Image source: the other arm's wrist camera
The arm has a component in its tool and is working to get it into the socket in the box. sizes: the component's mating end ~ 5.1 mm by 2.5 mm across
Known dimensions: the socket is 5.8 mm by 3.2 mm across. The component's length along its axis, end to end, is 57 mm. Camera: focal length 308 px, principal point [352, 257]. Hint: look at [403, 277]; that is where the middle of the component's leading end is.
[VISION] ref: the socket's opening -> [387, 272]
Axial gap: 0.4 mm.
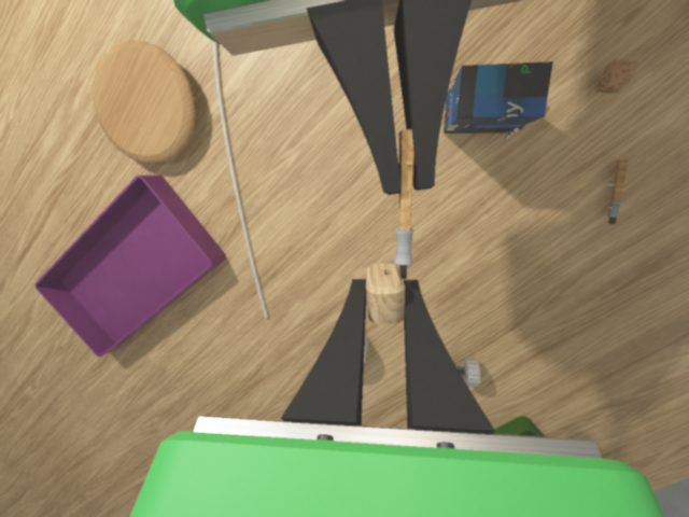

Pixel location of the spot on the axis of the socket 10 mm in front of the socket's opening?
[387, 251]
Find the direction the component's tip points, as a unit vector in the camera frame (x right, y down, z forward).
[0.01, 0.97, 0.24]
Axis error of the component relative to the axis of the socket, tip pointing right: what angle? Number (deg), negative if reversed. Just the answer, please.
-3
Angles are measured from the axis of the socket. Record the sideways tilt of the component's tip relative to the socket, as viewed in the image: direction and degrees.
Left, 3°
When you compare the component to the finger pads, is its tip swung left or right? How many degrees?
left, 8°
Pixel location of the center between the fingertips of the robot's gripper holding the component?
[407, 191]
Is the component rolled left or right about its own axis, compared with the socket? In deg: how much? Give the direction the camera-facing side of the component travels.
Unclear from this view: somewhere between 32° left and 8° right. A closer look or another angle would help.
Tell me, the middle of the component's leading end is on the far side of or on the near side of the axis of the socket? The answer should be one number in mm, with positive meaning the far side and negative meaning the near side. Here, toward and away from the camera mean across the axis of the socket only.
-6
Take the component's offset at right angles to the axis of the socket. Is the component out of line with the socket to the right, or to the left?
right
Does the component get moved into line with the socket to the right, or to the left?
left
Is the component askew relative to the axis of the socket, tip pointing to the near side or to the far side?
near side
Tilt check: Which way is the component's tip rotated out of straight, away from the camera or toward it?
The tip is rotated 8° toward the camera.
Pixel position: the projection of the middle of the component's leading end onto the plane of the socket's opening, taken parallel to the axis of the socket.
[403, 278]
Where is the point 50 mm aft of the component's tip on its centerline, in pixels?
[406, 151]
